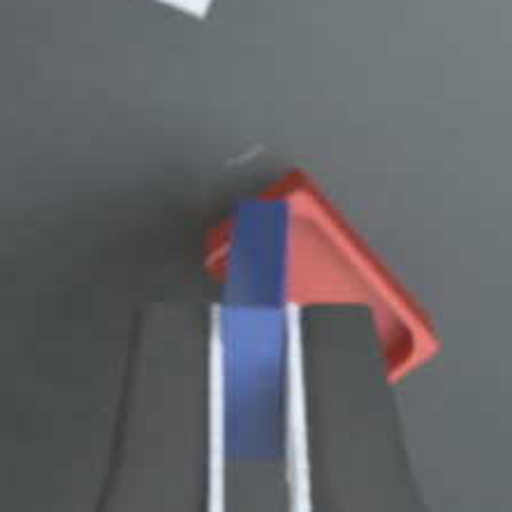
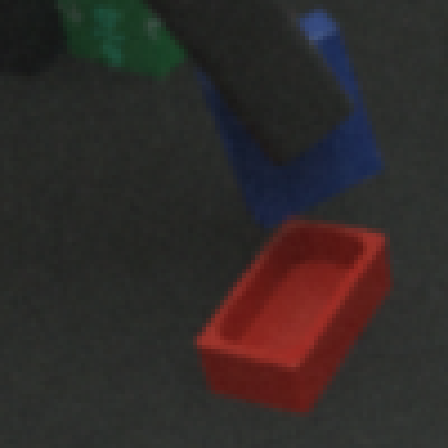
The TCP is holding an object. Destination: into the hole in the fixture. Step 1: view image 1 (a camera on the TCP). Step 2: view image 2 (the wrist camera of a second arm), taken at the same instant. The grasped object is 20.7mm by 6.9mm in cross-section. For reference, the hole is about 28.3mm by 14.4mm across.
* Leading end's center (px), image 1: (263, 270)
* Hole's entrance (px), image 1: (323, 307)
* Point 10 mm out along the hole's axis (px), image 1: (328, 337)
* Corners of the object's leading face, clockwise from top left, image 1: (236, 199), (290, 200), (289, 338), (237, 337)
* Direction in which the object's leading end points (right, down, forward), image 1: [0.10, -0.47, 0.88]
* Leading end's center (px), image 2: (316, 190)
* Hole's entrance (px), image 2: (292, 286)
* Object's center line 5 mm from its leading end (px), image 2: (307, 165)
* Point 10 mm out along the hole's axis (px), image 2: (282, 236)
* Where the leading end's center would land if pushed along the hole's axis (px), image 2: (324, 235)
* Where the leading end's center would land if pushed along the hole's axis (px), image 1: (261, 245)

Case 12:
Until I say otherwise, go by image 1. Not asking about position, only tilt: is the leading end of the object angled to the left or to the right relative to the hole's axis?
Right

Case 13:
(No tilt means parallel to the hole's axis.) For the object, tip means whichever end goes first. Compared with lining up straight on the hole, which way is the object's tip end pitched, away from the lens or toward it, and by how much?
Toward the lens, 6.6°

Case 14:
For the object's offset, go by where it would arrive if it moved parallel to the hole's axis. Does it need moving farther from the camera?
Yes.

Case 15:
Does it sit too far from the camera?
No.

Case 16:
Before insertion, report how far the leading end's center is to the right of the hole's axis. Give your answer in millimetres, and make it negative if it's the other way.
-7.4

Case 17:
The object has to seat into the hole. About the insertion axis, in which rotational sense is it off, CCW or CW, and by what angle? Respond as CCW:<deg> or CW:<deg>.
CW:39.5

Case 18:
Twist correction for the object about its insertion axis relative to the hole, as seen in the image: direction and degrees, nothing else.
counterclockwise 39.5°
